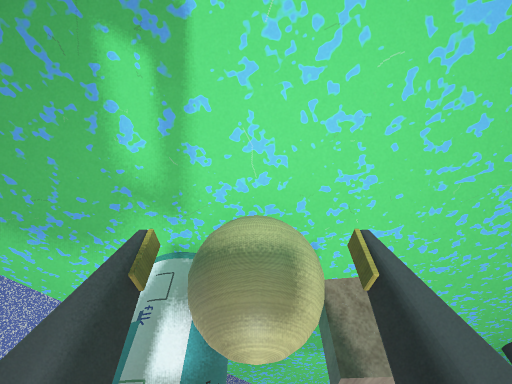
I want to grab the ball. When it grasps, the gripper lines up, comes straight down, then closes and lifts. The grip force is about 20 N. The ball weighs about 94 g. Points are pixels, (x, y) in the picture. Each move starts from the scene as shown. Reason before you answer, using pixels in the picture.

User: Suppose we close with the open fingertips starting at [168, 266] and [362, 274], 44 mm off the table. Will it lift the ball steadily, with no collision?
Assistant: Way in: clear.
The fingers overlap it by 12 mm from their tips.
They meet a corner or a slope.
That's too steep for friction to hold.
Answer: No

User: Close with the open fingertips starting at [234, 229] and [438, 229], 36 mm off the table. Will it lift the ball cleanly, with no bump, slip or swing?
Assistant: Way in: clear.
Between the pads: nothing. They close 6 mm to the side of it.
Answer: No.
